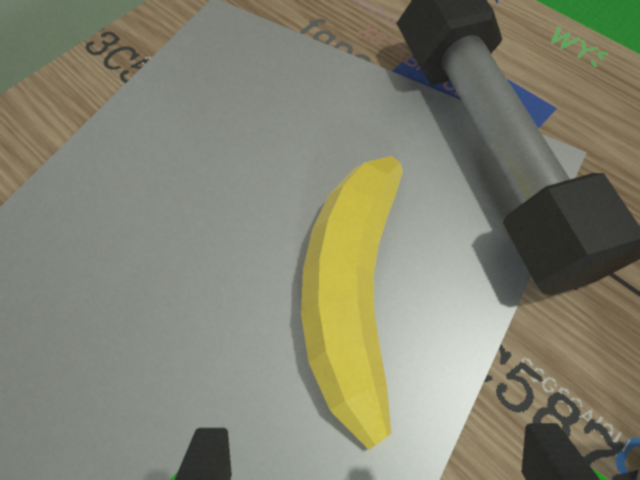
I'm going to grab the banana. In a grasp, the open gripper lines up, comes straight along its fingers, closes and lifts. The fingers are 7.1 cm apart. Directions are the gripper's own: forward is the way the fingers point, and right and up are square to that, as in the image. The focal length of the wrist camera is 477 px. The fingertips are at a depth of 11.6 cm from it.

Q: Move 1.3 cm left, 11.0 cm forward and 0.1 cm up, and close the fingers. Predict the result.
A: It's held firmly, and lifts cleanly.

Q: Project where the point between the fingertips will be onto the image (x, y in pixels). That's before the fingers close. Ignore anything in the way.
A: [323, 289]

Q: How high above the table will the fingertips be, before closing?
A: 0.7 cm

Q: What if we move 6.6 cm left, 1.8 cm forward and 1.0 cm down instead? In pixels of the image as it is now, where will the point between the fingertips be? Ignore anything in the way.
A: [138, 441]

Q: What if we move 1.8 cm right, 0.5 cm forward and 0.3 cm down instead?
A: [446, 448]

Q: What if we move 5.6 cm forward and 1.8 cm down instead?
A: [360, 390]

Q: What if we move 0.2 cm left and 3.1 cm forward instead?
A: [359, 382]

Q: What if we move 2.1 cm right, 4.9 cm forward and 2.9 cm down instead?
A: [419, 427]
